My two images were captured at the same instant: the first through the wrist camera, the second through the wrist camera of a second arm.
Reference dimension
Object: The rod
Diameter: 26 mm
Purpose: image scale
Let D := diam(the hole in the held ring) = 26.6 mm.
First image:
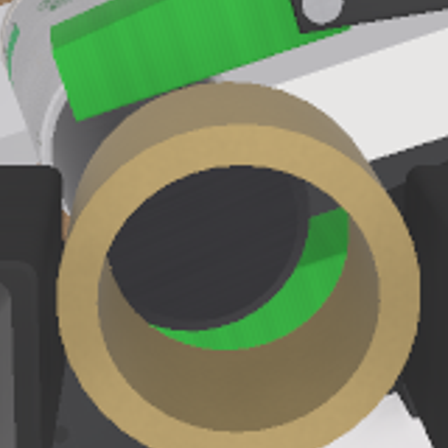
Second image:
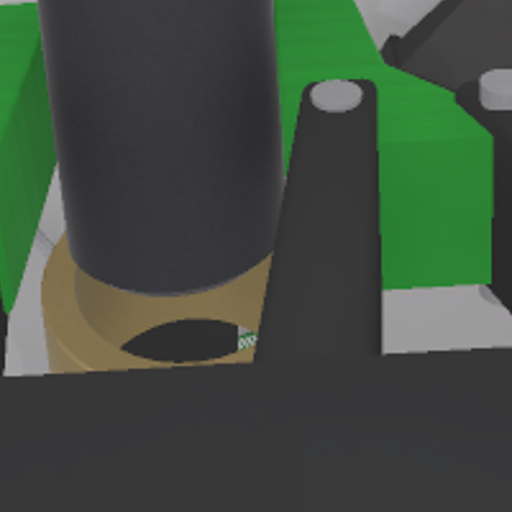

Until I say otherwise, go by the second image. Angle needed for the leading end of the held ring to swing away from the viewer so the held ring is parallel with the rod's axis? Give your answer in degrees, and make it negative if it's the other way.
9
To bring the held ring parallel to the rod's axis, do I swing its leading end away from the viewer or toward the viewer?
away
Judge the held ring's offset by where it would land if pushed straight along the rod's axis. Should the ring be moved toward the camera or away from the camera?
away from the camera
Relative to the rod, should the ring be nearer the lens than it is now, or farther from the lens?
Farther
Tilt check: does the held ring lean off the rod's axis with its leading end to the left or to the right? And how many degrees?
right, 2°
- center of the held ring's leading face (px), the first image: (226, 236)
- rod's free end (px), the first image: (201, 227)
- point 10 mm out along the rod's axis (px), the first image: (220, 255)
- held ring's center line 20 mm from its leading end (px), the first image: (237, 296)
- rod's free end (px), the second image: (179, 238)
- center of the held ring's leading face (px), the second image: (187, 269)
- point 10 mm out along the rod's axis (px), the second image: (186, 310)
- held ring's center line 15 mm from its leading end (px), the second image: (191, 363)
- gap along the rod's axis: 3 mm
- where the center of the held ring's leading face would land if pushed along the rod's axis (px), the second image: (185, 248)
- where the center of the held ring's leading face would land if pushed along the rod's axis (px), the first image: (221, 228)
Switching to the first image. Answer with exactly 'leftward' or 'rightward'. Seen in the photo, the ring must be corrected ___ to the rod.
leftward
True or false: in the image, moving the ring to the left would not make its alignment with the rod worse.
True
